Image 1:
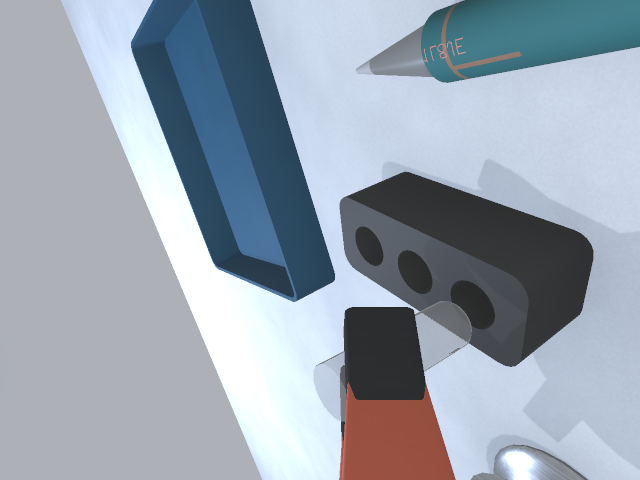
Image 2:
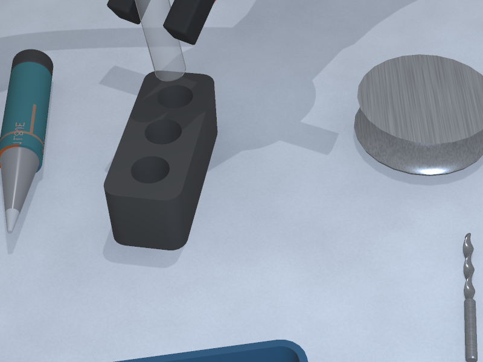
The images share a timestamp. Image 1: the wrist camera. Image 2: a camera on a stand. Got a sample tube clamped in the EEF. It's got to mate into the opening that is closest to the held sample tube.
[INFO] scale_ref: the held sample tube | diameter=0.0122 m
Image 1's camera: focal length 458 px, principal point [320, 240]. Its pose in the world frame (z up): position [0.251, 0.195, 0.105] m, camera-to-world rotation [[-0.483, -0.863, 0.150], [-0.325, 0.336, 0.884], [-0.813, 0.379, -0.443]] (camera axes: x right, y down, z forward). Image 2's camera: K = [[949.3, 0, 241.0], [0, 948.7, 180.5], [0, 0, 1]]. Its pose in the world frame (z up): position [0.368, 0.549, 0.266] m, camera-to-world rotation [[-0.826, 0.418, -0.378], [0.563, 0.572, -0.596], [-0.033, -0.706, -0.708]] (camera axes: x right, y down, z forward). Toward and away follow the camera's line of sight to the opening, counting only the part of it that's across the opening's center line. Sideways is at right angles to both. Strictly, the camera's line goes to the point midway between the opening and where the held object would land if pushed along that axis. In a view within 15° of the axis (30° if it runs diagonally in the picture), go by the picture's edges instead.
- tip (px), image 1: [452, 322]
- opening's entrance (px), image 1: [471, 304]
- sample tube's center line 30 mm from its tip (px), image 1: [361, 375]
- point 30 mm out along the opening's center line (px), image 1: [385, 362]
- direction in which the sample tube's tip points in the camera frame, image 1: [0.80, -0.27, 0.54]
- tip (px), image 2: [171, 72]
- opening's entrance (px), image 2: [175, 96]
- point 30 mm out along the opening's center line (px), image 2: [168, 34]
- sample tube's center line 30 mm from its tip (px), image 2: [153, 6]
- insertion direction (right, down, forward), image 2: [0.03, 0.71, 0.71]
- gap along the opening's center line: 9.8 mm
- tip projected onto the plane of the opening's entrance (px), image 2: [173, 92]
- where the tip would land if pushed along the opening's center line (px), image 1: [479, 305]
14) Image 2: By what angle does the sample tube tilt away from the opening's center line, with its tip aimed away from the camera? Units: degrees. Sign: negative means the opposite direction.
-4.7
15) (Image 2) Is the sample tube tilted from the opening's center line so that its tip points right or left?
right
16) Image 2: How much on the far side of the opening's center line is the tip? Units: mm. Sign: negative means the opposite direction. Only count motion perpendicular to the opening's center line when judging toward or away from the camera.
+2.5
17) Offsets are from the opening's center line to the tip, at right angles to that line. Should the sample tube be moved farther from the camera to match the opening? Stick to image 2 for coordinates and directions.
No
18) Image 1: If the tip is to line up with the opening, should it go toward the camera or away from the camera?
away
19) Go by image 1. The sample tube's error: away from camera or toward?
Toward the camera.
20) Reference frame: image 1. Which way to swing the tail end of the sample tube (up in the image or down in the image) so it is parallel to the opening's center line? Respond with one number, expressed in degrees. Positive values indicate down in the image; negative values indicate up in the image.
+2.9
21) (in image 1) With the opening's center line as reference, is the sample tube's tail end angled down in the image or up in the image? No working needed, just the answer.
up
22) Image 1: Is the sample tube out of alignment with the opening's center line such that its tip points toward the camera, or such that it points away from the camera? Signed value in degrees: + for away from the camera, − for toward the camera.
+8.1
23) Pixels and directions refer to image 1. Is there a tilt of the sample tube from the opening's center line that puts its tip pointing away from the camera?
yes
